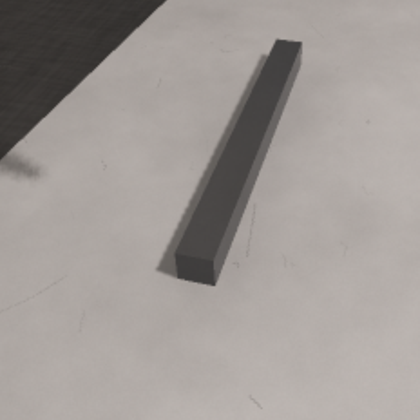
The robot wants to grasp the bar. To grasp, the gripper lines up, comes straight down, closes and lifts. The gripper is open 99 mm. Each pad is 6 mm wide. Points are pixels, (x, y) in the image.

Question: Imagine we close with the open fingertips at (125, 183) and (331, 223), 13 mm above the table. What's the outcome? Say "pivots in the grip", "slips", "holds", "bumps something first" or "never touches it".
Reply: holds
